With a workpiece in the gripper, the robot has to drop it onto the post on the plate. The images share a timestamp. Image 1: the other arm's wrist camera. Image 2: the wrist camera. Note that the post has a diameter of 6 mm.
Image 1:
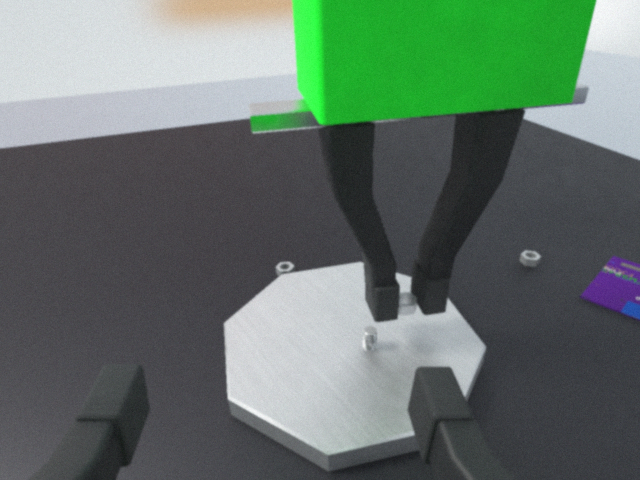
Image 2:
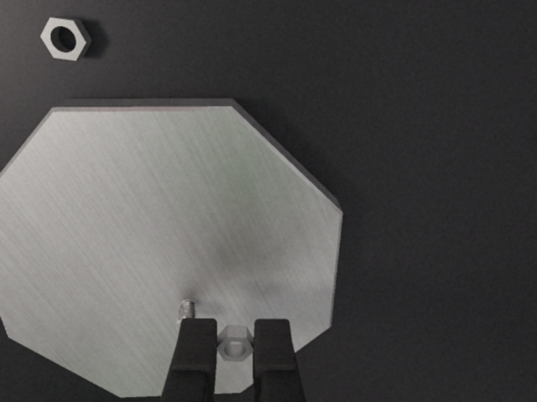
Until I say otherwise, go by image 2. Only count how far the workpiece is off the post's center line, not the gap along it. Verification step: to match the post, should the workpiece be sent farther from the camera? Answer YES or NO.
YES

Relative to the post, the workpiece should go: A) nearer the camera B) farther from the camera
B

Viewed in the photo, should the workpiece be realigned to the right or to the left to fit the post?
Left
